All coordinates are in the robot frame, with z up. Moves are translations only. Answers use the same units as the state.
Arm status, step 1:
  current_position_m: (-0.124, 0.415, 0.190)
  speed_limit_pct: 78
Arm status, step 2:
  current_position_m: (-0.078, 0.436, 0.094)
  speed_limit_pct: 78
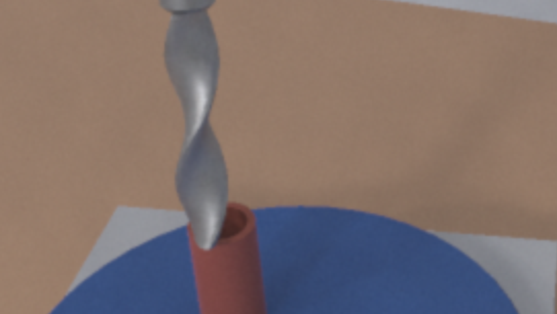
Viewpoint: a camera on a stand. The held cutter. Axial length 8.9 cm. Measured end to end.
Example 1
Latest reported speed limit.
78%
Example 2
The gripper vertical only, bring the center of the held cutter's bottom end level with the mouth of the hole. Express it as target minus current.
(0.000, 0.000, -0.001)
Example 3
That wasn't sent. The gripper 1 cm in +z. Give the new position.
(-0.078, 0.436, 0.104)
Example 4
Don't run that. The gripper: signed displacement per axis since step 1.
(0.046, 0.021, -0.096)
